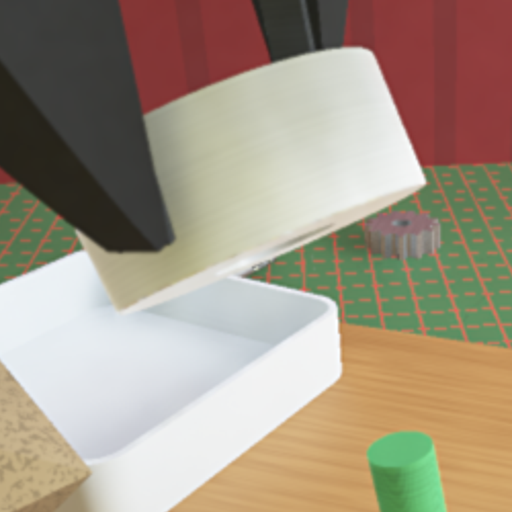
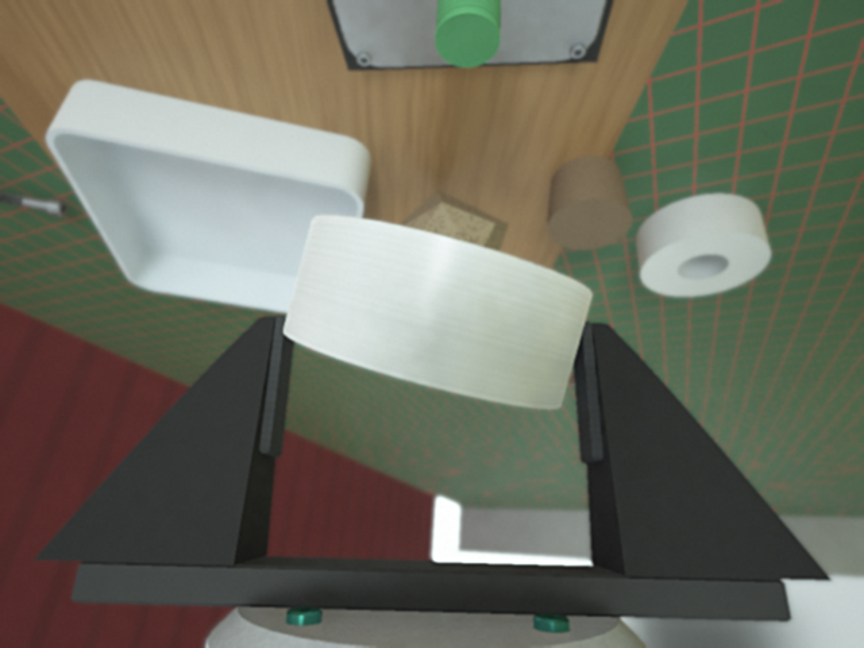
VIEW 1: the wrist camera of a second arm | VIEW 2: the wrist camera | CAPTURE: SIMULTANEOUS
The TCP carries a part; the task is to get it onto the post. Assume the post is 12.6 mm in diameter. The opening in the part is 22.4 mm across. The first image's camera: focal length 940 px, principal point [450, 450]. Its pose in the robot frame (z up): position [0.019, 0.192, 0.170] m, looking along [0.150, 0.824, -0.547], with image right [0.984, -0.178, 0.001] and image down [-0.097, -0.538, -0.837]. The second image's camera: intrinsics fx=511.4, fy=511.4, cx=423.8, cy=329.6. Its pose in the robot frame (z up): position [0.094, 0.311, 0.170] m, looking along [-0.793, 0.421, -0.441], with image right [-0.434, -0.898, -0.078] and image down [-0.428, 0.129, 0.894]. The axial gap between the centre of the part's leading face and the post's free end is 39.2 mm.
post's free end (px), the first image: [399, 448]
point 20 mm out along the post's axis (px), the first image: [379, 351]
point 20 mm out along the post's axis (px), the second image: [463, 127]
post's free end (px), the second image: [467, 41]
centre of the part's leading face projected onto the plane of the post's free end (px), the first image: [325, 445]
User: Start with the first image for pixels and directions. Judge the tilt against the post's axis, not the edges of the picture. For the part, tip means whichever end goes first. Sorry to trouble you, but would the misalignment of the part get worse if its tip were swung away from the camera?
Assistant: No
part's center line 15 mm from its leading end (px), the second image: [431, 332]
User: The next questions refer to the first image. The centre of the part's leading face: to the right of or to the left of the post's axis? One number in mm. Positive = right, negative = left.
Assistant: -13.4
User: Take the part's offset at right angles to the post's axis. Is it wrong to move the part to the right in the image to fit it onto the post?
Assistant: No
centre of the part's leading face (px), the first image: [274, 249]
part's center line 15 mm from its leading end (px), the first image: [236, 164]
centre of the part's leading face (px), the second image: [450, 259]
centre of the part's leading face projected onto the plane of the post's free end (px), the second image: [459, 99]
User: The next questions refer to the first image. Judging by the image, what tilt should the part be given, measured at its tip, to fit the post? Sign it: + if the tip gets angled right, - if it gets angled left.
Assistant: -10.9°
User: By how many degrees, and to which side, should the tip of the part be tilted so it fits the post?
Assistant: 10.9° to the left
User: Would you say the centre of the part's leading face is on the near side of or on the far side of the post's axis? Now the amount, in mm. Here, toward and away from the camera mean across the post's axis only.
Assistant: 7.7 mm to the far side
